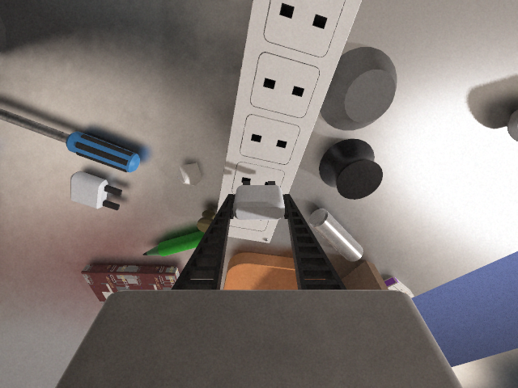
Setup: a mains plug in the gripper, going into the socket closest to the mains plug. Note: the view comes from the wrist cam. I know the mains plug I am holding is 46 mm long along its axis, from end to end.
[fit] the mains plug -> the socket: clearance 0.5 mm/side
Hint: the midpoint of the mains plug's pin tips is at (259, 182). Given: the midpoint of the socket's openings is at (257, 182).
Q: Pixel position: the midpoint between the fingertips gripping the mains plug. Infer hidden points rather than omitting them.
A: (259, 196)

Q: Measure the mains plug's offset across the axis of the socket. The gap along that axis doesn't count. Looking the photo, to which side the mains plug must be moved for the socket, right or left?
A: Left

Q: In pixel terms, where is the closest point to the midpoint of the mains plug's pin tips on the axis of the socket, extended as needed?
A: (257, 187)

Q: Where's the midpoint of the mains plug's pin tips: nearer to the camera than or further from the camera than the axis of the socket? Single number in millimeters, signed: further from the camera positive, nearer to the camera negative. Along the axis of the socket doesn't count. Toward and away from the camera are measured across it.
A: -5.1

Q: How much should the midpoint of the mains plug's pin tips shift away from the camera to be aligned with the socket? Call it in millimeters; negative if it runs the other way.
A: 5.1

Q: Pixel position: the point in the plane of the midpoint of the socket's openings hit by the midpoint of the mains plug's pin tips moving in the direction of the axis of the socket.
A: (258, 178)

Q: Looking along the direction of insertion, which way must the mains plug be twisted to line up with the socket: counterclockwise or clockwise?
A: clockwise

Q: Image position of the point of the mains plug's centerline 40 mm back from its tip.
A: (258, 208)

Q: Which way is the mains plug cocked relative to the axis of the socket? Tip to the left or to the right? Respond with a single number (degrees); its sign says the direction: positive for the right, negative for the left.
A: 1

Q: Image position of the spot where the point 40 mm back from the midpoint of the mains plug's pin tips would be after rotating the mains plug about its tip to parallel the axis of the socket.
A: (260, 210)

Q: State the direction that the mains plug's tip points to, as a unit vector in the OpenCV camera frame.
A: [0.00, -0.50, 0.86]
